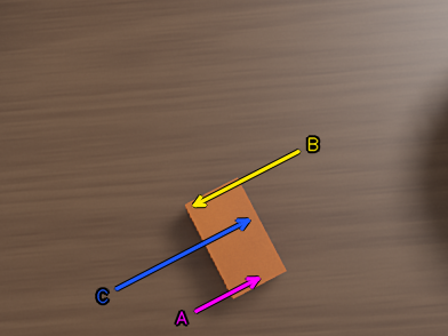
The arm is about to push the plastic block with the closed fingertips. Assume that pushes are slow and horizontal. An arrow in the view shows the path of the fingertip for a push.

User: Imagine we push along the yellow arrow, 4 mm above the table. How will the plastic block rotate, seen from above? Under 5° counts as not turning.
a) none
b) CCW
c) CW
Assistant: b
